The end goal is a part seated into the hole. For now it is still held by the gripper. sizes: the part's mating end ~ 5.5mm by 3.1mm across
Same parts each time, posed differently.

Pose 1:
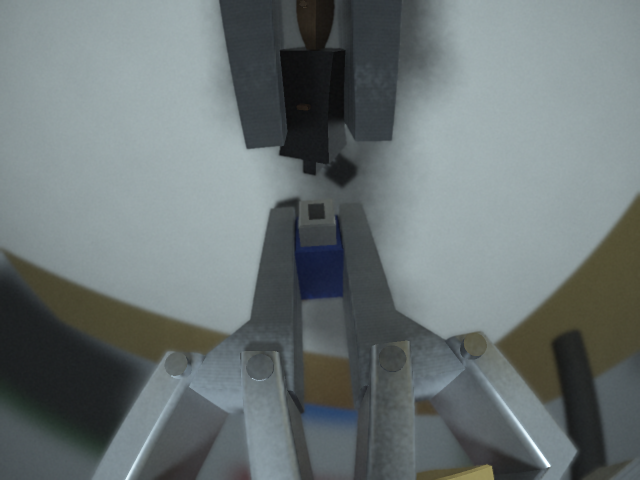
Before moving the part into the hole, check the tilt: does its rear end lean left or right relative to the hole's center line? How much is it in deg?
right, 4 degrees
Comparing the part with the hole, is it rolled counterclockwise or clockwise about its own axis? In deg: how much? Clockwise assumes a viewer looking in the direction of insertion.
clockwise, 24 degrees
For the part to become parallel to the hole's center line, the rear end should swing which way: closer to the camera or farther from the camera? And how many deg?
0 degrees
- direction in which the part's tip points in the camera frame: [-0.02, 0.76, 0.65]

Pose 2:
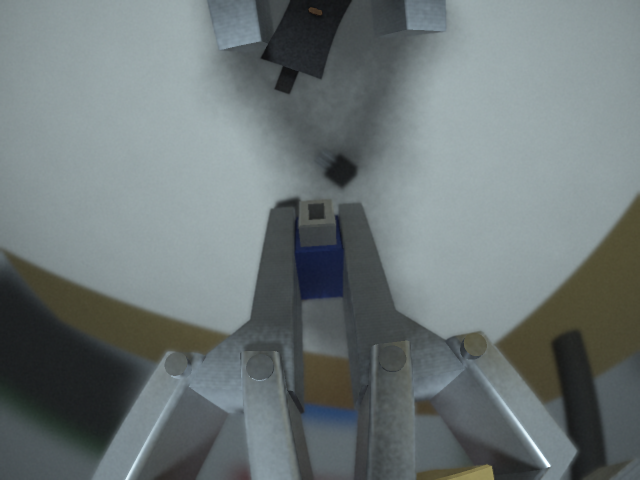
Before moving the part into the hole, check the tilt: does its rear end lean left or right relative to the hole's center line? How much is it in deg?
right, 25 degrees
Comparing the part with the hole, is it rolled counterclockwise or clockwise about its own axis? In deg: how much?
counterclockwise, 1 degree
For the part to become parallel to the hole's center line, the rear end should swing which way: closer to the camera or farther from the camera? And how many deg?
closer, 3 degrees
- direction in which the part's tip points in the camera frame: [-0.38, 0.75, 0.54]

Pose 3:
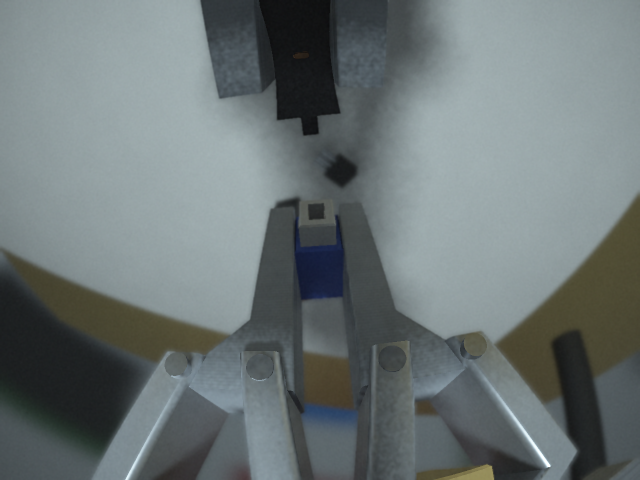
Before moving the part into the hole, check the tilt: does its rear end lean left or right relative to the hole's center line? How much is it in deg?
left, 3 degrees
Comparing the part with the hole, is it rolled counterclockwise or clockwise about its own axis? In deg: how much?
0 degrees
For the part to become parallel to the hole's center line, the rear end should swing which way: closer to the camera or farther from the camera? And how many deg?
farther, 3 degrees
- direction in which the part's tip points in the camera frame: [0.09, 0.72, 0.69]

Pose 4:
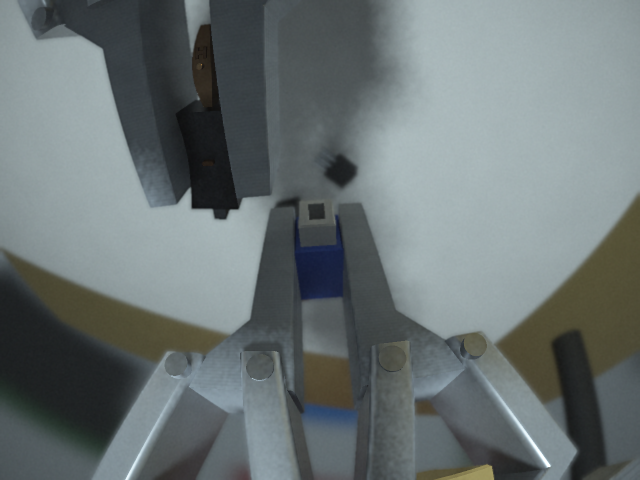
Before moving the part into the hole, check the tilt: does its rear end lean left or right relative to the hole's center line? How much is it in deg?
right, 7 degrees
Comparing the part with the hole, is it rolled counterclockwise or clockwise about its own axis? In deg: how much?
0 degrees
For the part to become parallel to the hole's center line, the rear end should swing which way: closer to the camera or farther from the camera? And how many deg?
closer, 1 degree
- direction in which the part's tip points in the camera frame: [-0.06, 0.78, 0.62]

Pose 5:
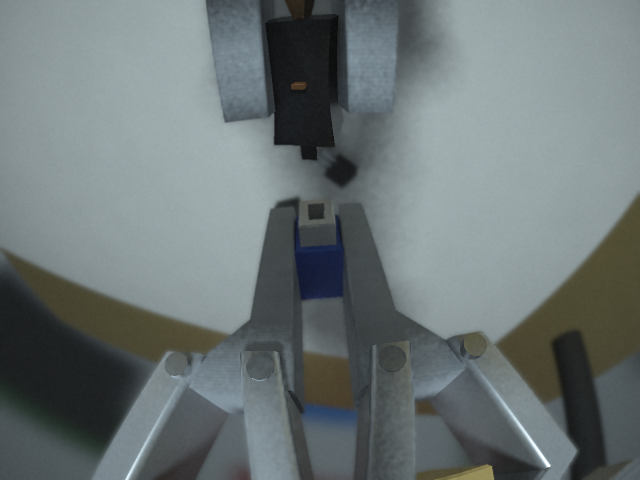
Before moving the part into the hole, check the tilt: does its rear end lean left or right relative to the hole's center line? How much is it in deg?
left, 1 degree
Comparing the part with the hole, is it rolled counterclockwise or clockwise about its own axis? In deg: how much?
clockwise, 14 degrees
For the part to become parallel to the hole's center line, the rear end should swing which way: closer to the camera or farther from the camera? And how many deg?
farther, 6 degrees
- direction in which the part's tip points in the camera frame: [0.05, 0.68, 0.73]

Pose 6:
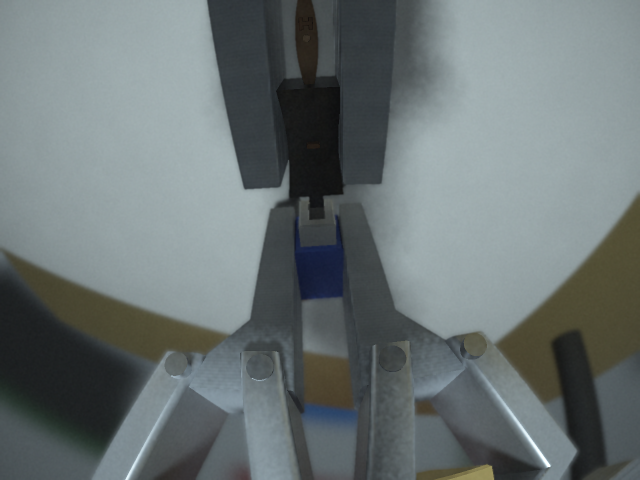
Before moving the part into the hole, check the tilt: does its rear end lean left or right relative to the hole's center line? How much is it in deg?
0 degrees
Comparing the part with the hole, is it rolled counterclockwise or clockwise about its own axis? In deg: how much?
0 degrees
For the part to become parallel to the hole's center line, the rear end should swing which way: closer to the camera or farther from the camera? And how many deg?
0 degrees
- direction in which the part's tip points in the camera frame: [0.04, 0.75, 0.66]

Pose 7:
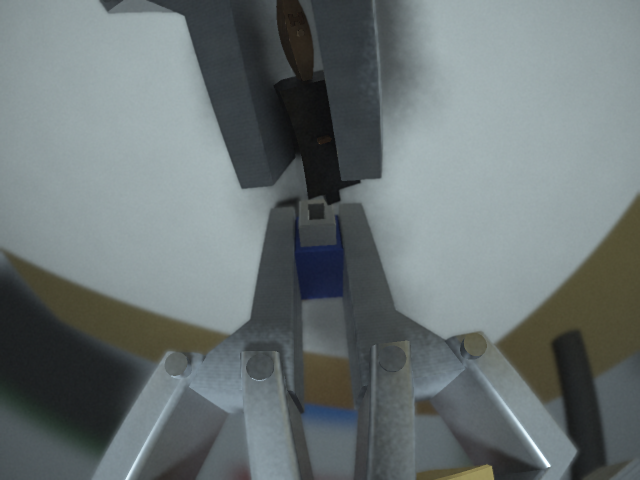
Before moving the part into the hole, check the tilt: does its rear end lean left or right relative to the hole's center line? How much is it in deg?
left, 9 degrees
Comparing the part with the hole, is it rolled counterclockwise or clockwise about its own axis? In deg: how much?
counterclockwise, 13 degrees
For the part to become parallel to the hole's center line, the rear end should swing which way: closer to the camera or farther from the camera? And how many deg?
0 degrees
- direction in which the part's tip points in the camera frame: [0.20, 0.74, 0.65]

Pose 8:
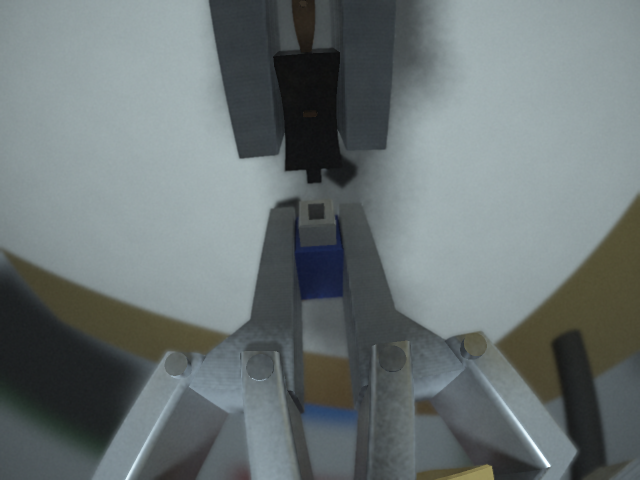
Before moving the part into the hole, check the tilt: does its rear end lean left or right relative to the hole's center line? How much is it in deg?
0 degrees
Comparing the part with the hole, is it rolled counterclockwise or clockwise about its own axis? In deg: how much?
0 degrees
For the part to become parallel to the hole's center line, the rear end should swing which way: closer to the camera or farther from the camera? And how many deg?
0 degrees
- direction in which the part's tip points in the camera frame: [0.04, 0.75, 0.66]
